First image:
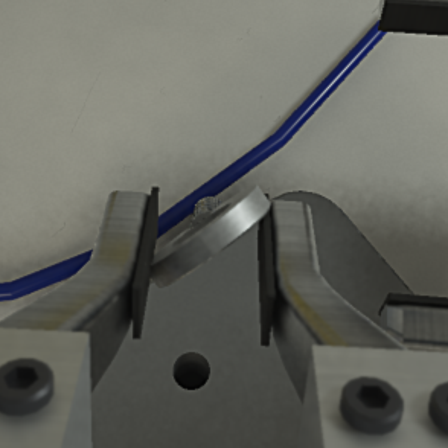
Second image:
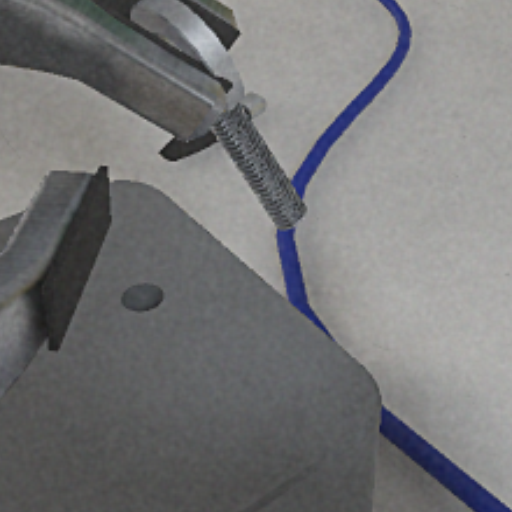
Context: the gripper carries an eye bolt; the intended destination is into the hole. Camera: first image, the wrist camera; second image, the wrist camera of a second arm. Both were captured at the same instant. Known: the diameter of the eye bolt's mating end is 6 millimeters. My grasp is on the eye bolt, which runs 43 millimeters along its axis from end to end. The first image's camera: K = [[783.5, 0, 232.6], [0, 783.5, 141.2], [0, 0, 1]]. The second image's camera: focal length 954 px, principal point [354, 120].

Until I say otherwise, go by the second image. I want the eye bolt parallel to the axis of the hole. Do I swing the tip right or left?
left
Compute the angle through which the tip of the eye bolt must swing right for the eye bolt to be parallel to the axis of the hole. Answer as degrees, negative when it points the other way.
-29
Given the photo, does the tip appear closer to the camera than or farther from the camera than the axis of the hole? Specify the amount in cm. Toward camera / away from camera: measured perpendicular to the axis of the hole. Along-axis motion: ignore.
closer, 0.4 cm
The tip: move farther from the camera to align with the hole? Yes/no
yes
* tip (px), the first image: [210, 212]
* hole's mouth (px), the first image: [191, 370]
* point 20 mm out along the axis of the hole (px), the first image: [192, 345]
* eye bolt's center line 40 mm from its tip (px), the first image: [206, 243]
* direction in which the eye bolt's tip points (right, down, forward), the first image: [-0.02, -0.02, 1.00]
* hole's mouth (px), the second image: [142, 297]
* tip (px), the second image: [292, 218]
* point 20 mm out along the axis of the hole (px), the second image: [134, 201]
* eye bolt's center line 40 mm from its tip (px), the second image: [158, 13]
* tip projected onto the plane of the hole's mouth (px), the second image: [290, 305]
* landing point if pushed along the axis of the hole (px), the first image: [207, 247]
